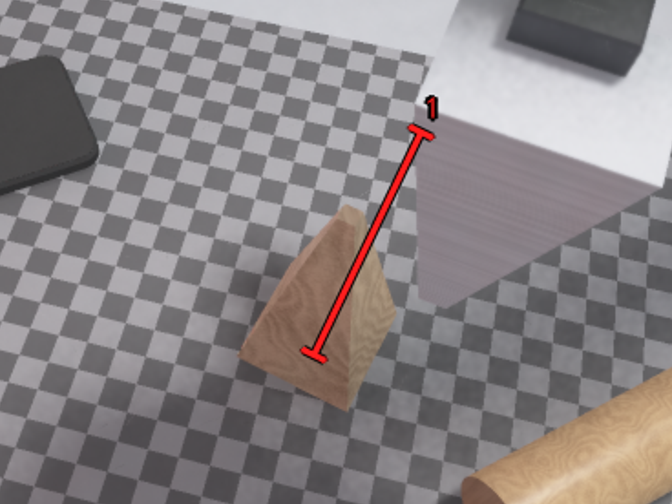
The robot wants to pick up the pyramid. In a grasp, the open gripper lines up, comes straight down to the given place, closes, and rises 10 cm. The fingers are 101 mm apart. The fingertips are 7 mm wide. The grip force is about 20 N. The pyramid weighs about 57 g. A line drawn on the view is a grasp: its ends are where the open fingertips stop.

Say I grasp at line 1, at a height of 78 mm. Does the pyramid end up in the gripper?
Yes.
